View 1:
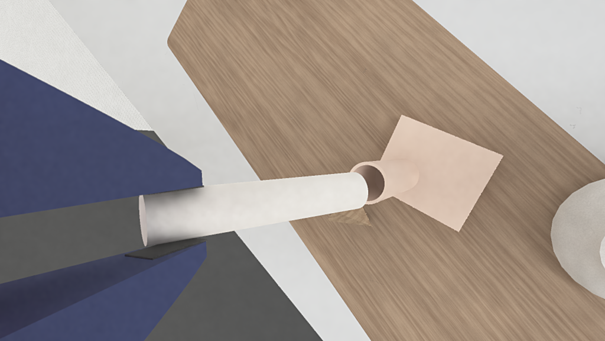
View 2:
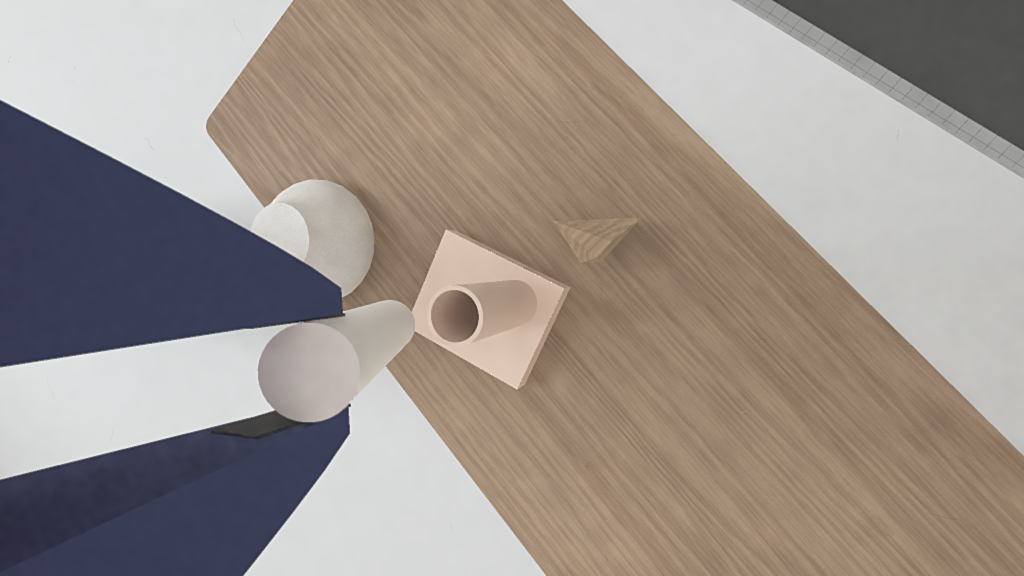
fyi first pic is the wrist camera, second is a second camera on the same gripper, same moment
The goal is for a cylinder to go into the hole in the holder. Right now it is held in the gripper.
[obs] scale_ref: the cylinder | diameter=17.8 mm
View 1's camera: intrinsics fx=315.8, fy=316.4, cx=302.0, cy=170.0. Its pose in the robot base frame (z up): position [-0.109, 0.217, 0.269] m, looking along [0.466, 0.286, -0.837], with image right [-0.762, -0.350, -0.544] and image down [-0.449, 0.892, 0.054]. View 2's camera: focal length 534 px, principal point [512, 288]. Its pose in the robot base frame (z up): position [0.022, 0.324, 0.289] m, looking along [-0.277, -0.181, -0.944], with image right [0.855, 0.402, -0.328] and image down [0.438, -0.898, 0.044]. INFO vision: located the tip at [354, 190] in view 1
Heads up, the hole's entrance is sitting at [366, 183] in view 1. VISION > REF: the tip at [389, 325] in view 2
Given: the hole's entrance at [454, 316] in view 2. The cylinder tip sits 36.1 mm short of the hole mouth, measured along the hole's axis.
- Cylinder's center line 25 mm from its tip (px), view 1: [313, 195]
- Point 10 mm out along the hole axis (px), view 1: [360, 184]
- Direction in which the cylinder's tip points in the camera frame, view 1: [0.83, -0.06, 0.55]
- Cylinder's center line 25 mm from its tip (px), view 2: [377, 332]
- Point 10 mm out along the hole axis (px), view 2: [443, 318]
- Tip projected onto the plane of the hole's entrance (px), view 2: [436, 315]
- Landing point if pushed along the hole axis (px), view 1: [379, 183]
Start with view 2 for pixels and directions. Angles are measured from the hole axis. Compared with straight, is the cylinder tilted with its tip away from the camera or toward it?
It's tilted with its tip away from the camera.
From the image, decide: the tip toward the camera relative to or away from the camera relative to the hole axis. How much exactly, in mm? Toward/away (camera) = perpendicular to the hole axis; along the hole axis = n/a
7.8 mm away
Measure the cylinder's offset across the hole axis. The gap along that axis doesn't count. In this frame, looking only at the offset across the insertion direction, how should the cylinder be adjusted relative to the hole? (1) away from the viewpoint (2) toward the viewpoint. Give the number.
2
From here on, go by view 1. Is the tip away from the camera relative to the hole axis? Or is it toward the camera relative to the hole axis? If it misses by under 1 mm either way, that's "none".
Toward
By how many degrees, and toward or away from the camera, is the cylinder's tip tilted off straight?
23 degrees, toward the camera.
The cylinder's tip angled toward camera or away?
toward
